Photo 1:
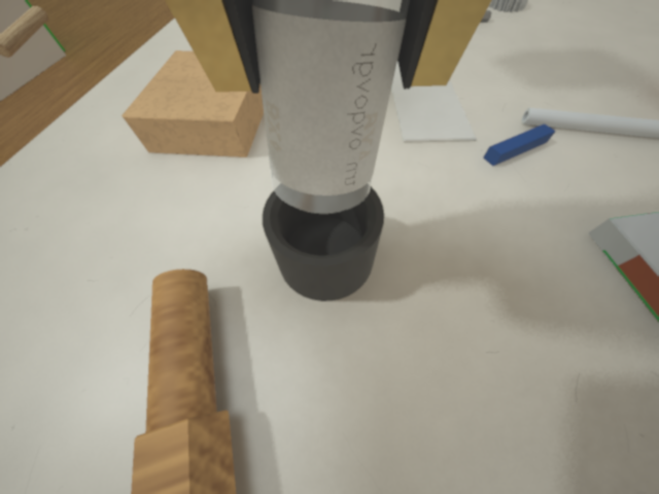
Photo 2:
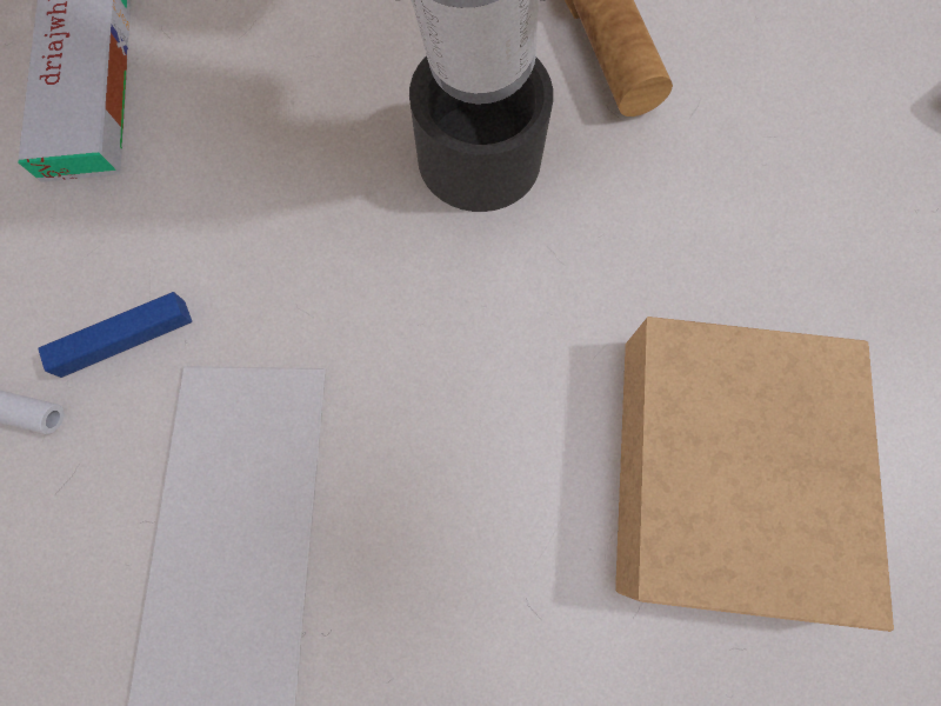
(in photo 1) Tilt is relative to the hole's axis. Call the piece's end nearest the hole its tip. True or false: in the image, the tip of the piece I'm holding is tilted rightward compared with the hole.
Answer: False
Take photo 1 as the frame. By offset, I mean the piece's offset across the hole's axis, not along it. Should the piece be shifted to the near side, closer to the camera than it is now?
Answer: No
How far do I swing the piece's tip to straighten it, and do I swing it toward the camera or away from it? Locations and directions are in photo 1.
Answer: 11.1°, away from the camera
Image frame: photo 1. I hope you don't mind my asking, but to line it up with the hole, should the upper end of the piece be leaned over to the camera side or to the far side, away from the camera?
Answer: Camera side
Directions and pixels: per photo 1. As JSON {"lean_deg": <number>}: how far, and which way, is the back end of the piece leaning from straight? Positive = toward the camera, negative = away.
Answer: {"lean_deg": -11.1}
